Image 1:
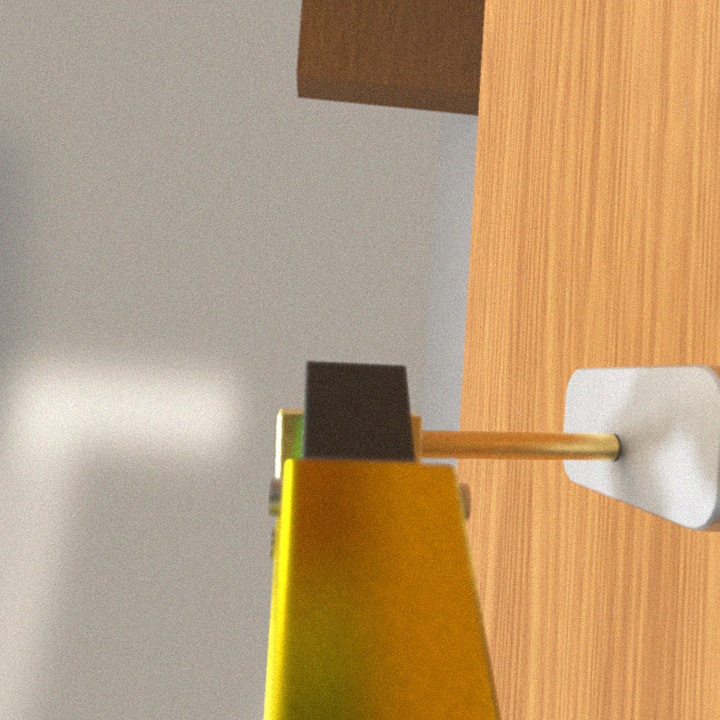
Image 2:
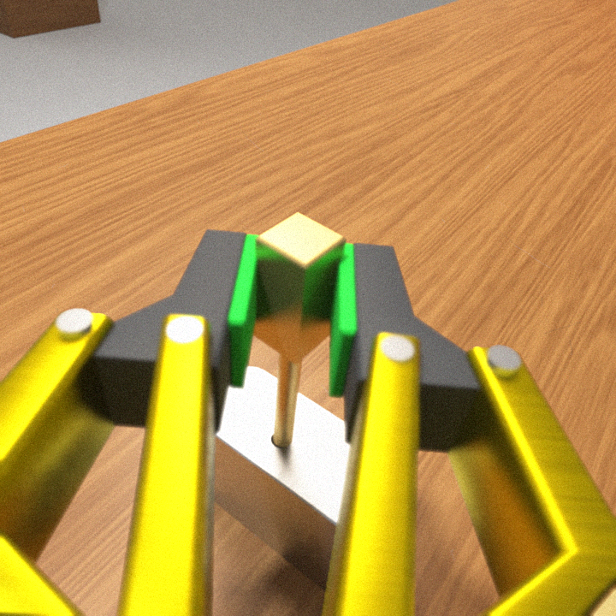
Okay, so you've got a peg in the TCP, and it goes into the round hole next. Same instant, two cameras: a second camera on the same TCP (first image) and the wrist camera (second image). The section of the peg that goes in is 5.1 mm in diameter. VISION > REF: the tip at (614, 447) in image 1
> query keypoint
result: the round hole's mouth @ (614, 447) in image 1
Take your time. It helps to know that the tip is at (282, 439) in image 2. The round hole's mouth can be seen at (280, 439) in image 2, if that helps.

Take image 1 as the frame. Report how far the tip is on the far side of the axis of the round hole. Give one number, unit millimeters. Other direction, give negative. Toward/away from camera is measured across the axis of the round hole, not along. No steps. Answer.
-1
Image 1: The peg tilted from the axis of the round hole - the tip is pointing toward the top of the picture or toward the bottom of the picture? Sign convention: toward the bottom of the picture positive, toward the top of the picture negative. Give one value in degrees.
-3
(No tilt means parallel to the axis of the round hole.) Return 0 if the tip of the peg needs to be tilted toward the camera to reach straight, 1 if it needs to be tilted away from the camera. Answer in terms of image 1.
0
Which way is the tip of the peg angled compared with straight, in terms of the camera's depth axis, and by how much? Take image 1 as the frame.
Away from the camera, 2°
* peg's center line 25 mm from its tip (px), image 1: (484, 445)
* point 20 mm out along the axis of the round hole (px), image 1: (510, 441)
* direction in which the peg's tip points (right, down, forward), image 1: [0.99, 0.03, 0.10]
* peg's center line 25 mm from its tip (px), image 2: (288, 376)
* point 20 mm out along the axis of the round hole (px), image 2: (285, 386)
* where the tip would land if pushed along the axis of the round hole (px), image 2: (282, 440)
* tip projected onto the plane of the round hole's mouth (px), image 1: (615, 447)
